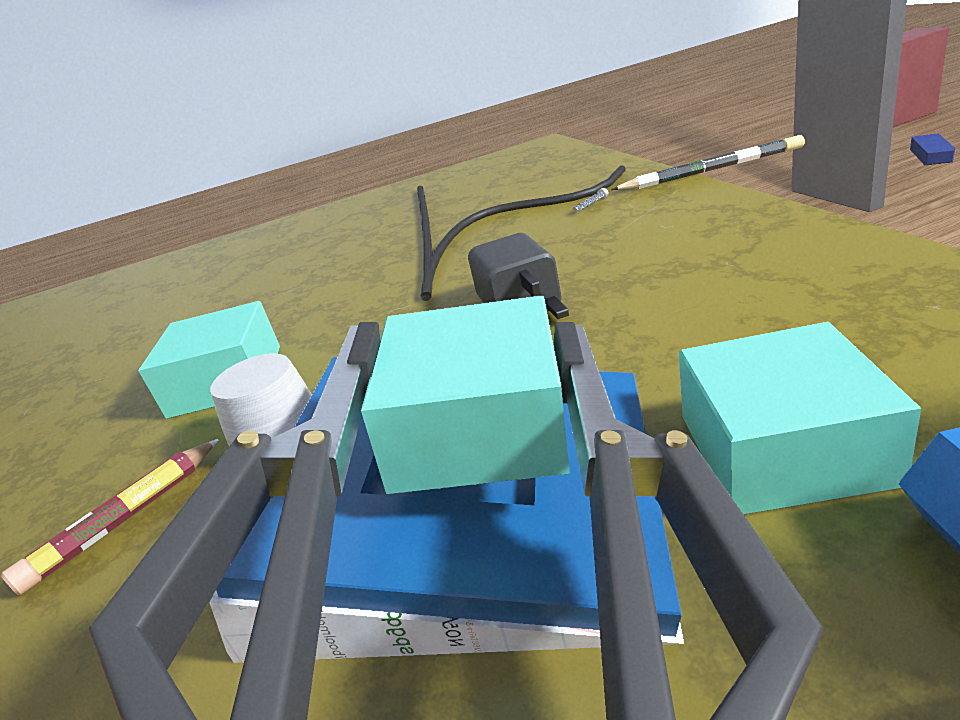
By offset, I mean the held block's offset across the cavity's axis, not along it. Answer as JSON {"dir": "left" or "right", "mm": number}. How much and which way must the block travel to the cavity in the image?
{"dir": "left", "mm": 6.7}
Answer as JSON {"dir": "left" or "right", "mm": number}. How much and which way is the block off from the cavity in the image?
{"dir": "right", "mm": 6.7}
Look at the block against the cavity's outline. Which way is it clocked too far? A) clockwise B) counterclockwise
B
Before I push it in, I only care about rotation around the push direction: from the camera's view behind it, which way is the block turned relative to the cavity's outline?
Counterclockwise
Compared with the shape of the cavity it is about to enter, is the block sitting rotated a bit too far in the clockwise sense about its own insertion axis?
No
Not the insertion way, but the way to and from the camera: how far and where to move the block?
11.8 mm farther from the camera
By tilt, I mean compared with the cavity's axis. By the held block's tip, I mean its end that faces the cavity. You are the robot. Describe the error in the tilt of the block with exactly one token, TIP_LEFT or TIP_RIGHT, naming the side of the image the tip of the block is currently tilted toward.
TIP_RIGHT
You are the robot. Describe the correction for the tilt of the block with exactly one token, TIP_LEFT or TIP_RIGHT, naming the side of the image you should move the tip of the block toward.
TIP_LEFT
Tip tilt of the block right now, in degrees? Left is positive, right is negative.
-8.6°
